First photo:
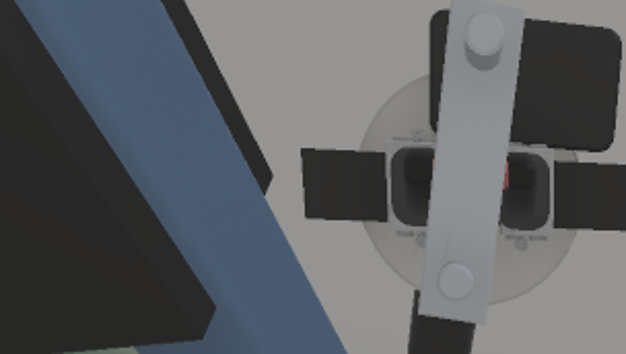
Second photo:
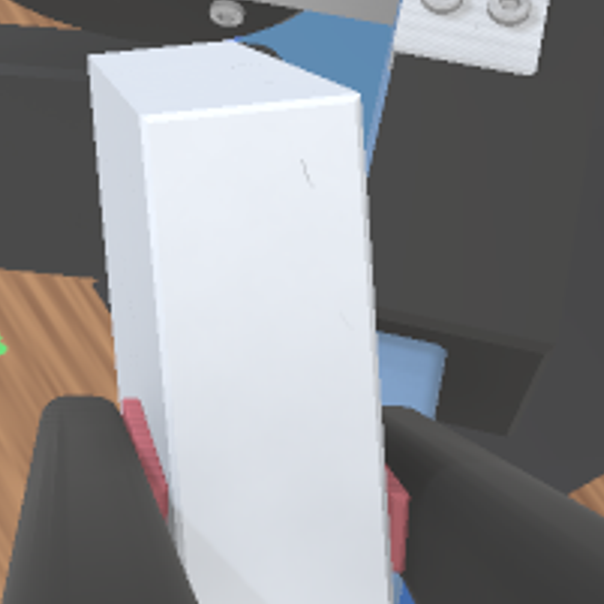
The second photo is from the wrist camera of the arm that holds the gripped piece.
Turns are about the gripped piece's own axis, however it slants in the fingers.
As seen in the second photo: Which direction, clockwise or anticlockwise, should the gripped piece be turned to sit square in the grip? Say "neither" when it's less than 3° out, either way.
clockwise

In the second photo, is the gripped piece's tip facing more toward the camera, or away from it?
away

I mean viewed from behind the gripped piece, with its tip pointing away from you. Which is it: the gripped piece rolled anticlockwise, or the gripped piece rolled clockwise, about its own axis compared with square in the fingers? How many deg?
8° anticlockwise

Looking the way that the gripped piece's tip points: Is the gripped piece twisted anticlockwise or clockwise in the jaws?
anticlockwise
